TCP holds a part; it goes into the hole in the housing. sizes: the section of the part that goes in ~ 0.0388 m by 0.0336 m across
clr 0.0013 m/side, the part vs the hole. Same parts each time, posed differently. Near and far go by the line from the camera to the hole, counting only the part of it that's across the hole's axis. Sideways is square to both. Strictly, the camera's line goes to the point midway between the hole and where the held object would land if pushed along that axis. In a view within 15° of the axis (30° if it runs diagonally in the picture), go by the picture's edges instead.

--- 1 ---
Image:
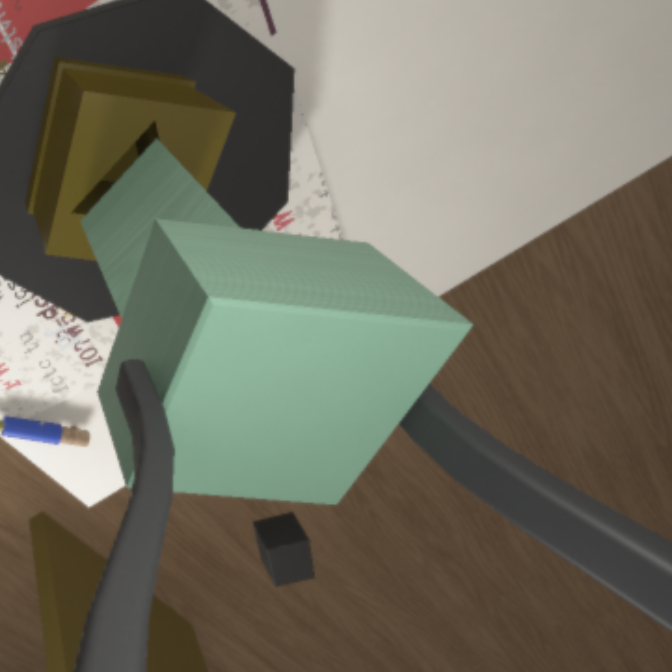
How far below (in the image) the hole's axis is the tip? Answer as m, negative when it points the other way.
0.003

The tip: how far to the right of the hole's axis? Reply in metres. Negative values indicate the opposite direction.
0.001

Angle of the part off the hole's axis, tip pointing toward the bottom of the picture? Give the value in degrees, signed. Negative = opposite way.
-2
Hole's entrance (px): (134, 188)
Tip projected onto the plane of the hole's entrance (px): (135, 195)

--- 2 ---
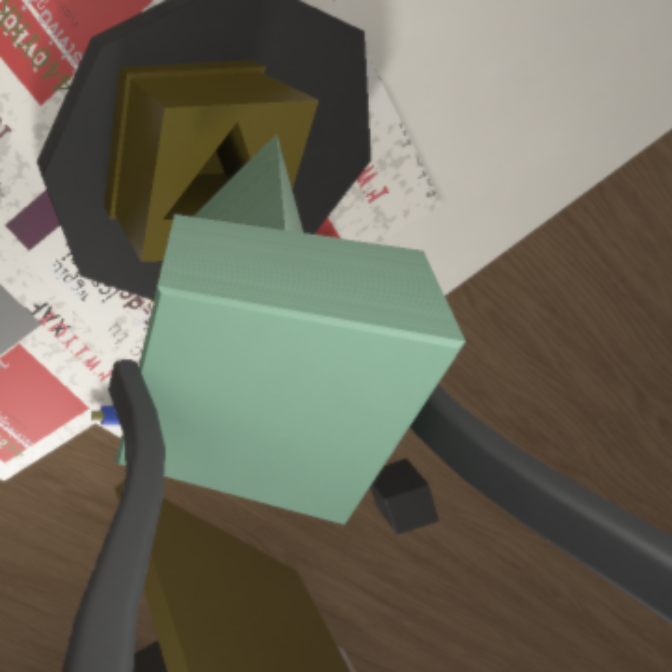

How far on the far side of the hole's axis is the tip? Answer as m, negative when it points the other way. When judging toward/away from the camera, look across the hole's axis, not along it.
0.001

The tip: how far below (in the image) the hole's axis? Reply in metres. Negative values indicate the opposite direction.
-0.005

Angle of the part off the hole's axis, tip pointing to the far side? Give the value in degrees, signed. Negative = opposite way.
16
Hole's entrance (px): (222, 187)
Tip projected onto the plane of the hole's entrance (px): (235, 178)

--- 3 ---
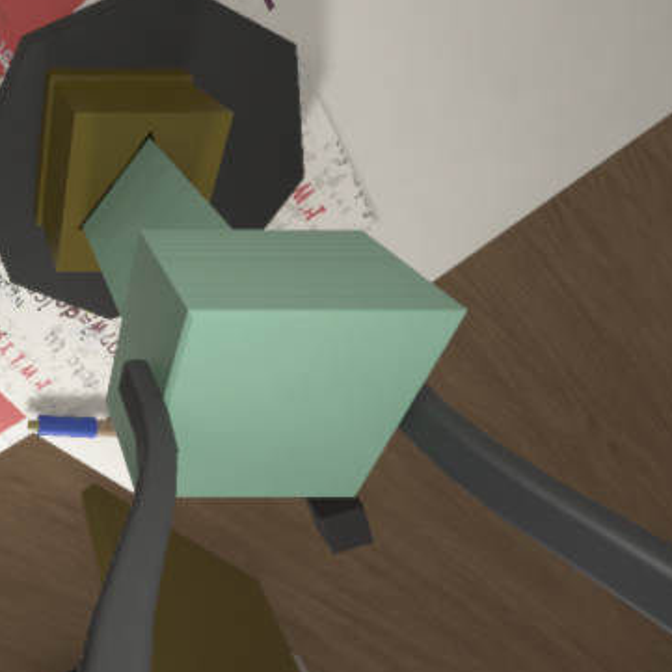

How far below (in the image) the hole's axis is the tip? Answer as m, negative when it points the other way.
0.000

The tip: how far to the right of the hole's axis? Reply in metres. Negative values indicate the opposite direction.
0.000

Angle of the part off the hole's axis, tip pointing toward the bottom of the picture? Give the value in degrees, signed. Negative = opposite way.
0
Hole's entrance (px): (137, 198)
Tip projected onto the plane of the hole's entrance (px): (137, 198)

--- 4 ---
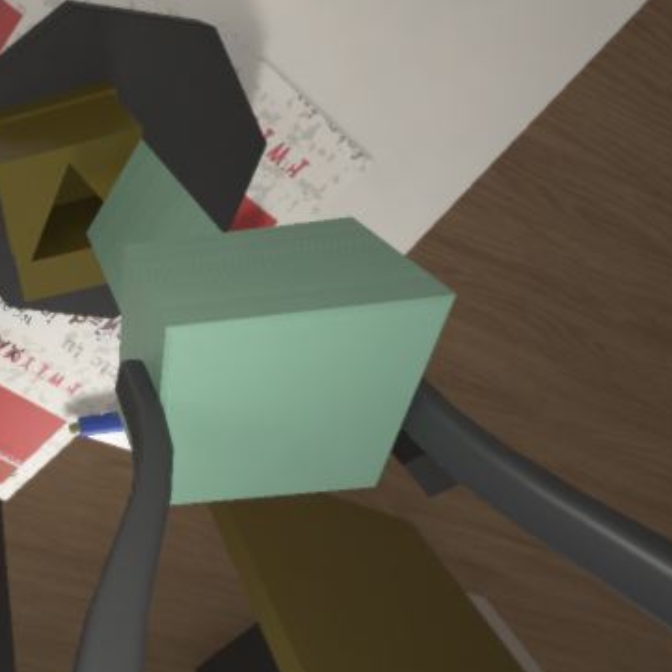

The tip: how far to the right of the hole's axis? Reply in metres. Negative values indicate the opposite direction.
0.024

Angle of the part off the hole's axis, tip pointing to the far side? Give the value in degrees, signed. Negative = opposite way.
0
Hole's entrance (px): (78, 222)
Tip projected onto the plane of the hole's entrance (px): (133, 191)
